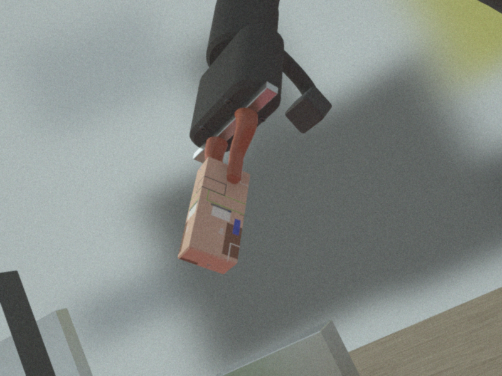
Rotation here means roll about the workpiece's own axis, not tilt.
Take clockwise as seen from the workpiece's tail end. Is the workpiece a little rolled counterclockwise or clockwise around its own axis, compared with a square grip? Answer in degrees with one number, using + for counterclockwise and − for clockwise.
-6
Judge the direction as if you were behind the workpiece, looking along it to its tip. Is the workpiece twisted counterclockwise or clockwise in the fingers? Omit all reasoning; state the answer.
Clockwise
